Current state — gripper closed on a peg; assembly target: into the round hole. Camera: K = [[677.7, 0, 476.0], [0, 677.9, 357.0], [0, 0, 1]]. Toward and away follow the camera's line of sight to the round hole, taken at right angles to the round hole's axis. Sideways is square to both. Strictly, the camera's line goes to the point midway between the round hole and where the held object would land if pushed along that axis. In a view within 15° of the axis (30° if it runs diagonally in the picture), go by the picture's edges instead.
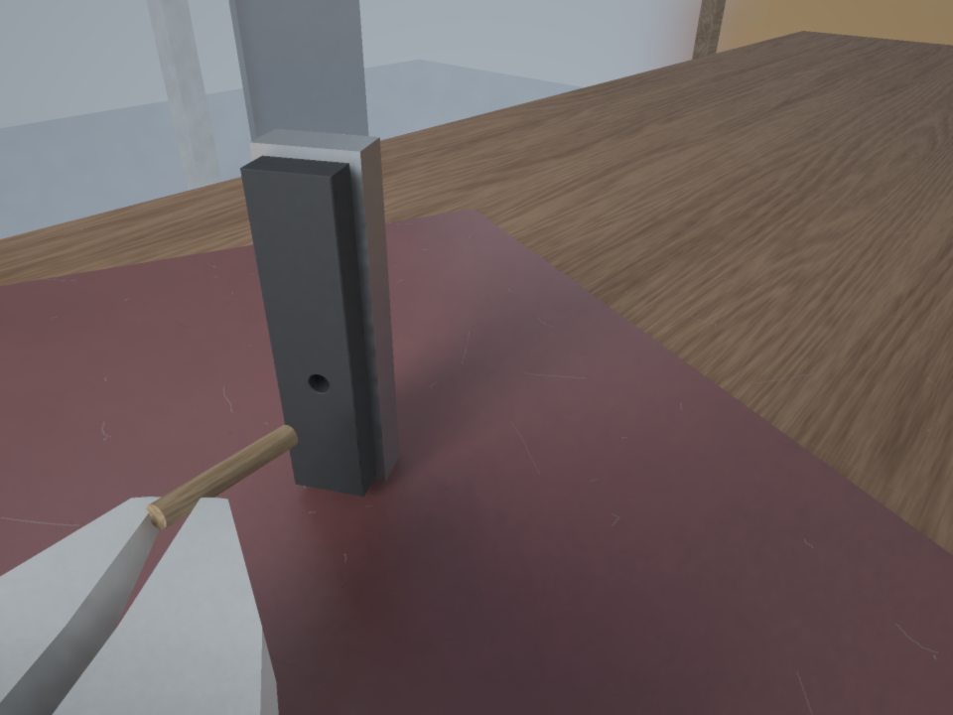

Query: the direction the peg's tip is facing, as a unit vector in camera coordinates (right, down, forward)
[0.49, -0.34, 0.80]
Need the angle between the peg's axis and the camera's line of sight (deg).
53
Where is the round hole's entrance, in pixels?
(318, 384)
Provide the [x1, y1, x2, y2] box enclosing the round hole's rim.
[308, 374, 329, 393]
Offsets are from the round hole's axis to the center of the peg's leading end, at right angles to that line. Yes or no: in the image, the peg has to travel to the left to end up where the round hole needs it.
Yes
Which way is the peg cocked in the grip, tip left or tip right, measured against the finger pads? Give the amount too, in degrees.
28° right
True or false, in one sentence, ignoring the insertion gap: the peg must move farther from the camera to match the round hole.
True, it must move farther from the camera.
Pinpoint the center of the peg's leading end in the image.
(288, 435)
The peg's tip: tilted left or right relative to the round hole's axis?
Right
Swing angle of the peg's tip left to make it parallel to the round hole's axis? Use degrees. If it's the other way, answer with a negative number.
18
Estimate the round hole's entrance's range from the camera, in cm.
16.6 cm
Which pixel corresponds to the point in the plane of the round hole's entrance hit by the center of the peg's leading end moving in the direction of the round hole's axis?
(327, 382)
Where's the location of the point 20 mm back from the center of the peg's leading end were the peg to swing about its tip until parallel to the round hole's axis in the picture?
(240, 501)
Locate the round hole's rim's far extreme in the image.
(314, 390)
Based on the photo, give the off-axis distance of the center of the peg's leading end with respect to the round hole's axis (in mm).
2.5
